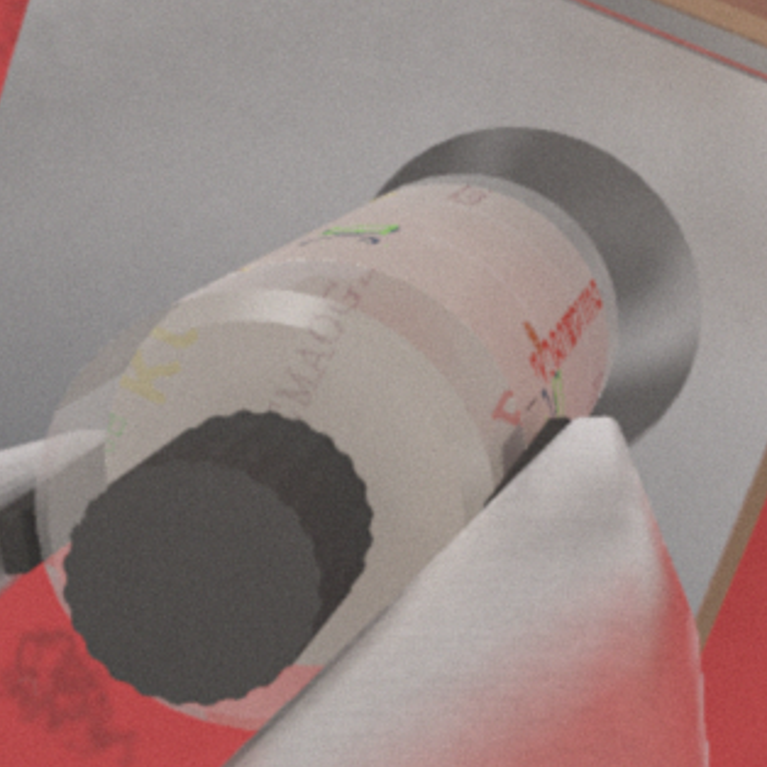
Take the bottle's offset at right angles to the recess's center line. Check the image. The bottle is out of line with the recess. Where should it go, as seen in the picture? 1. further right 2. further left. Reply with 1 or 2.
1
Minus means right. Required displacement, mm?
-5.1 mm
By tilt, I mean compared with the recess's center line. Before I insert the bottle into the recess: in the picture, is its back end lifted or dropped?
Lifted
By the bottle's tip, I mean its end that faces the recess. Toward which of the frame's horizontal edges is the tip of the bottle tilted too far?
Toward the bottom edge
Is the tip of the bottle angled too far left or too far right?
Too far left
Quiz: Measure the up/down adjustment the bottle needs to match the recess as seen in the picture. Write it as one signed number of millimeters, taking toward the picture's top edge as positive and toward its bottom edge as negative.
+0.8 mm
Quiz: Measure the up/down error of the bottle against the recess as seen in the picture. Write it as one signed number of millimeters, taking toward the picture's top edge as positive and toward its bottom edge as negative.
-0.8 mm
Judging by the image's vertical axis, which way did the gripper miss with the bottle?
Down
